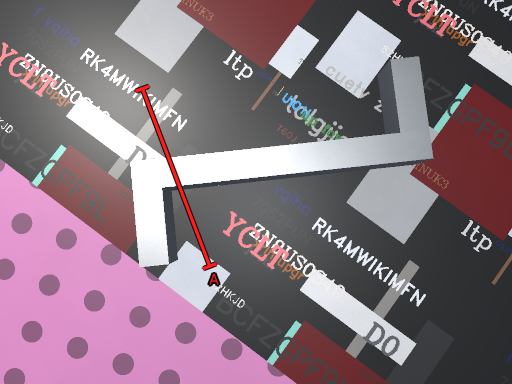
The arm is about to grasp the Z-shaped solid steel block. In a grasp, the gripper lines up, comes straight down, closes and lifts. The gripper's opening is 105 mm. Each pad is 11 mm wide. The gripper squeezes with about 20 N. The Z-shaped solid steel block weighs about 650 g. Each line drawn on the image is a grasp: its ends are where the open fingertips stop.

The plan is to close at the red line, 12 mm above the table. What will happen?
It swings in the fingers, since they grip too far from its center of mass.

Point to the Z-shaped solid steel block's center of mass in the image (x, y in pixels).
(280, 163)
